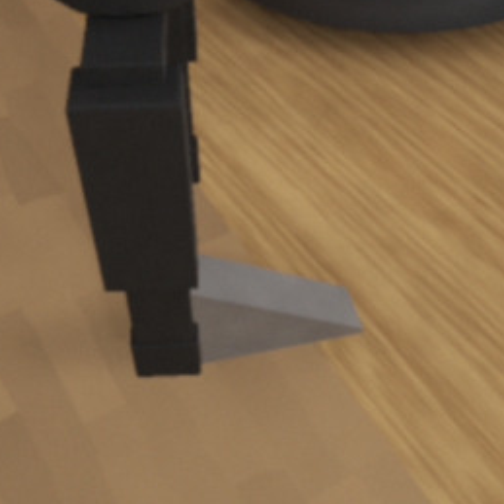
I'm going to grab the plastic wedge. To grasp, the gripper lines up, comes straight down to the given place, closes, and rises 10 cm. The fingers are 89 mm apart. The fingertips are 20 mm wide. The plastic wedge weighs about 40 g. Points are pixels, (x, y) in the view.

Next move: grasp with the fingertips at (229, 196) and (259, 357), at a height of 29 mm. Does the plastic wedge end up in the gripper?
Yes.
